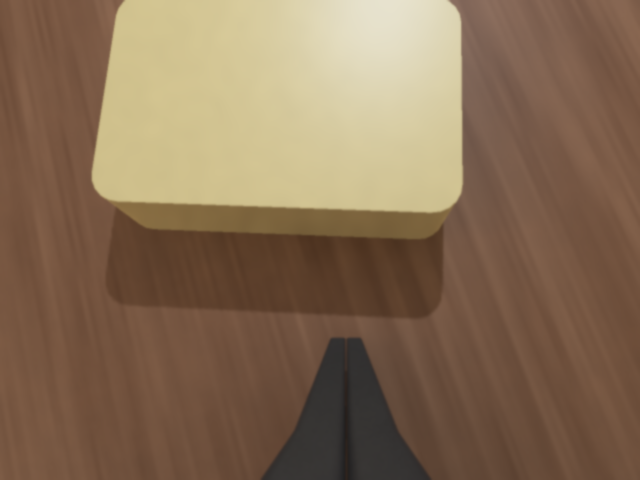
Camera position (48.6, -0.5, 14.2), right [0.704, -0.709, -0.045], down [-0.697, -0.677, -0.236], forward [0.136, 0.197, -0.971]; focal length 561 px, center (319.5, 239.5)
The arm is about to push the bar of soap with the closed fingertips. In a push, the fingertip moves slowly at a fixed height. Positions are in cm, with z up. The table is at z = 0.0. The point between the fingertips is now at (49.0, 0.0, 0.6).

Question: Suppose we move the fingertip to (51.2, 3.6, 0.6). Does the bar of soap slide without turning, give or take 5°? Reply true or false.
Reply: true

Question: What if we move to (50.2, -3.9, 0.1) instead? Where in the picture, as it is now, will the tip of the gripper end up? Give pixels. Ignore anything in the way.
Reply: (497, 431)
